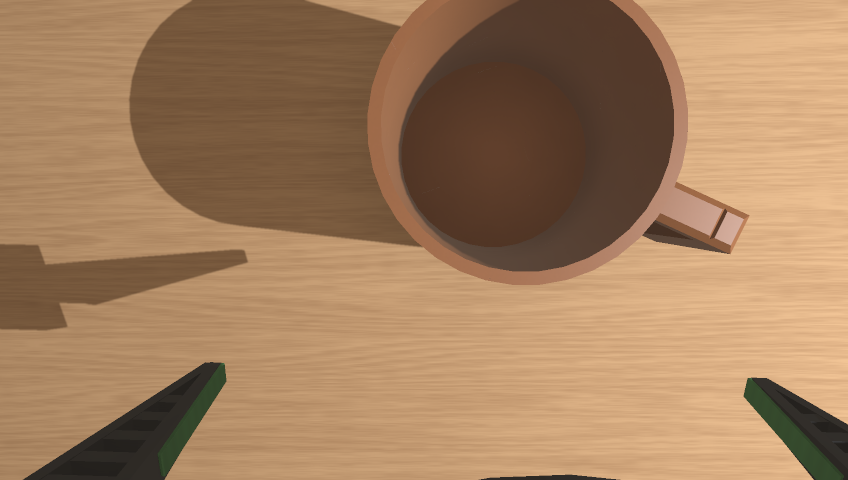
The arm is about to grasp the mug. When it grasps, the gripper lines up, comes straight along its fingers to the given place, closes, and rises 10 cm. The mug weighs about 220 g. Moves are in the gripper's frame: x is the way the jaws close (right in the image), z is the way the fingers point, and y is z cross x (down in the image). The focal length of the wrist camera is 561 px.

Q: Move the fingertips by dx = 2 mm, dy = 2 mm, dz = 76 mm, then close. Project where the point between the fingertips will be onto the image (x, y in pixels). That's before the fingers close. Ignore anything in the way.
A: (472, 255)

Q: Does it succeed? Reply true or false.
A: false

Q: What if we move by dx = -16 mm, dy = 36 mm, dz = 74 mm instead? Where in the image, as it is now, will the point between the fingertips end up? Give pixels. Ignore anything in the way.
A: (415, 350)
